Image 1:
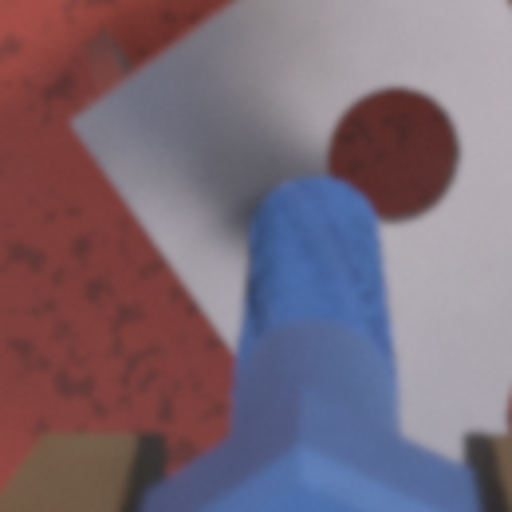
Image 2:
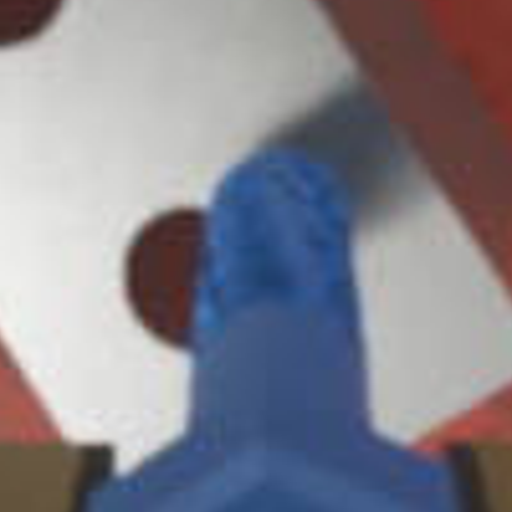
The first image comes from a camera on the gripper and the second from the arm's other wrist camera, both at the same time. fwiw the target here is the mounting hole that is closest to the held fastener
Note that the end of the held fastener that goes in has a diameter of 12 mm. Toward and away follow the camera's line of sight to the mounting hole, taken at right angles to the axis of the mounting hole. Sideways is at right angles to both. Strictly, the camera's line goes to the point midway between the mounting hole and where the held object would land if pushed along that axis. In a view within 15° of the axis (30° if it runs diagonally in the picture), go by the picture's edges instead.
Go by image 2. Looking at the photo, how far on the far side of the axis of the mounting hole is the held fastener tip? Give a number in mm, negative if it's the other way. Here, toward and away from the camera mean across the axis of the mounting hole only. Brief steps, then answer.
Image 2: tip at (279, 218), mounting hole at (192, 280)
Image 1: tip at (315, 239), mounting hole at (394, 155)
Let g be the gap along the axis, d the offset away from image 2's camera, and s the offset to the right in image 2
s ≈ 3.4 mm
In image 2 it looks -7.8 mm out along the axis: 0.39 g + 0.92 d - 0.02 s = -7.8
In image 1 it looks 0.8 mm out along the axis: 0.34 g - 0.31 d - 0.89 s = 0.8
Solving: g = 2.6 mm, d = -9.5 mm
=> -9.5
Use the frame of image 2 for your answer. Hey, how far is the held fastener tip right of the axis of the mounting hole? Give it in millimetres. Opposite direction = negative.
+3.4
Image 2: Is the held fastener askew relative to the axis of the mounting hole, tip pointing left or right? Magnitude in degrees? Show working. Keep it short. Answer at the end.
Tip at (279, 218)
50 mm back along its center line: (278, 495)
If it were straight, that would be at (119, 494)
The difference has a component of 136.8 px right
At about 17.86 px/mm, that's 136.8 / 17.86 = 7.7 mm
Its back end leans asin(7.7 / 50) = 9° that way, so its tip points left
=> 9° left
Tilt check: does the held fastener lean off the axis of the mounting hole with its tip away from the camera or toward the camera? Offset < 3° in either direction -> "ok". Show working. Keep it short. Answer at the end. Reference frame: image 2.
Tip at (279, 218)
50 mm back along its center line: (278, 495)
If it were straight, that would be at (119, 494)
The difference has a component of 82.8 px toward the camera
At about 16.7 px/mm, that's 82.8 / 16.7 = 5.0 mm
Its back end leans asin(5.0 / 50) = 6° that way, so its tip points away from the camera
=> Away
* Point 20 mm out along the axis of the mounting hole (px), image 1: (449, 220)
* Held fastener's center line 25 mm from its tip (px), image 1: (315, 344)
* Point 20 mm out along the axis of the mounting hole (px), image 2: (131, 374)
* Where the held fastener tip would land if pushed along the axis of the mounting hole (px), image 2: (284, 208)
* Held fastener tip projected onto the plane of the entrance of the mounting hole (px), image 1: (310, 230)
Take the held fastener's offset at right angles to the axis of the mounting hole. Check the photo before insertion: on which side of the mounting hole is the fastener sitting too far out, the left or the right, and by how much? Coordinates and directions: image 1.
The left, 7.8 mm
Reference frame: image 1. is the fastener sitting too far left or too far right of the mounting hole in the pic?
too far left
